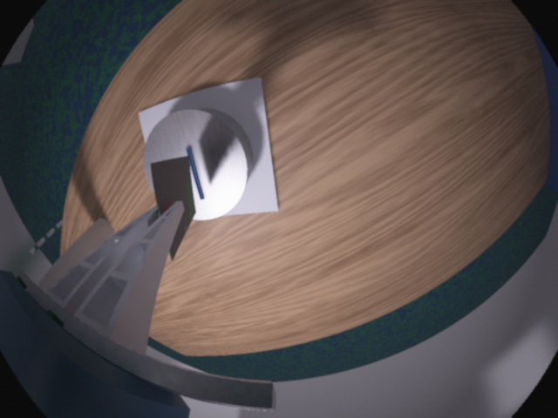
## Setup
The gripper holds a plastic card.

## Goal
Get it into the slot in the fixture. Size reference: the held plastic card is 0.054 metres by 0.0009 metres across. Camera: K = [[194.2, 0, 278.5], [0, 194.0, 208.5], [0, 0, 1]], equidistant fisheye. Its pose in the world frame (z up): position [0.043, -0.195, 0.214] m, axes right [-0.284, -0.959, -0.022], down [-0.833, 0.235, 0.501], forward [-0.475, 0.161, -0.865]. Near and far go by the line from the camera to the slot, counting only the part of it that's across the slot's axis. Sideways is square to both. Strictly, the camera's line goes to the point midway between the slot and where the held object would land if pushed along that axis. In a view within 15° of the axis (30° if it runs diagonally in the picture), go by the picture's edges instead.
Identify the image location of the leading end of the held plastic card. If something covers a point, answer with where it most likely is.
[191, 184]

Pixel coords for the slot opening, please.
[194, 174]

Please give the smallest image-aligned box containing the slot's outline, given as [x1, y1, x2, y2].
[187, 149, 202, 198]

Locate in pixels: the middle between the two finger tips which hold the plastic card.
[173, 205]

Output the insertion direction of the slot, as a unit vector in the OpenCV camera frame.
[0.02, -0.50, 0.87]

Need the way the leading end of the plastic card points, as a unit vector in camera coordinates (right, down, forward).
[-0.23, -0.30, 0.93]

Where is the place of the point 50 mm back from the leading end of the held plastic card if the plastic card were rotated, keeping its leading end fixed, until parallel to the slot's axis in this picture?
[165, 212]

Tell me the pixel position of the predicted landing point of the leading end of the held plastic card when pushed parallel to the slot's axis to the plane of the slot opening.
[199, 177]

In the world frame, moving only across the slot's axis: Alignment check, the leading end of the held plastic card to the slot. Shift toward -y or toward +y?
+y

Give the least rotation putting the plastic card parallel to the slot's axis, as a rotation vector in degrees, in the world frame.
[-17, -7, 0]

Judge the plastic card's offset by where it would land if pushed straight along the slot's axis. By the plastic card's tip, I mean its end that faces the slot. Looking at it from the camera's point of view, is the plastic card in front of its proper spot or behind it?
front

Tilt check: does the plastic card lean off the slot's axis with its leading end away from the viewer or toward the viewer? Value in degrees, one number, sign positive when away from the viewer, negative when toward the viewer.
18.7

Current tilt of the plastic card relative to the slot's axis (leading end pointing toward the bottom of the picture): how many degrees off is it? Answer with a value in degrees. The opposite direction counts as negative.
1.1

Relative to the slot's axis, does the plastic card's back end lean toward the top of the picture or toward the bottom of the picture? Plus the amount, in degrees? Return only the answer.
Up, 1.1°

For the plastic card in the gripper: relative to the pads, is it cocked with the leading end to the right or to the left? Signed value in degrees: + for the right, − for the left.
-14.6

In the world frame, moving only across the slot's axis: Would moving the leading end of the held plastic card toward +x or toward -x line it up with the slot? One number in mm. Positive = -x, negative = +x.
-4.3

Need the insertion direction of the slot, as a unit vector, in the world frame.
[0.00, 0.00, -1.00]

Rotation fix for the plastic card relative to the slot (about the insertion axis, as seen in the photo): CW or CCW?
CCW

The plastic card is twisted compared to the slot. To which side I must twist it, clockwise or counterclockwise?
Counterclockwise

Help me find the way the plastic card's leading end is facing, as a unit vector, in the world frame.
[-0.12, 0.30, -0.95]
